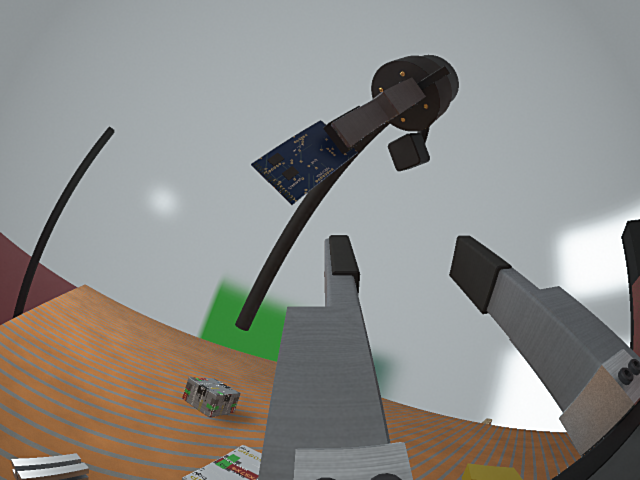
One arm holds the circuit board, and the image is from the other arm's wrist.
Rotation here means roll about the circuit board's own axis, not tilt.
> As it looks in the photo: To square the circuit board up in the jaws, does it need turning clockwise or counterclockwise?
Clockwise

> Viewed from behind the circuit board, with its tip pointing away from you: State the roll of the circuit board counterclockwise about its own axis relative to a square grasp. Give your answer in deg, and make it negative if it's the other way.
-18

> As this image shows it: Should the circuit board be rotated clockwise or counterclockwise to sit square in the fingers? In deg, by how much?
Clockwise, 18 degrees
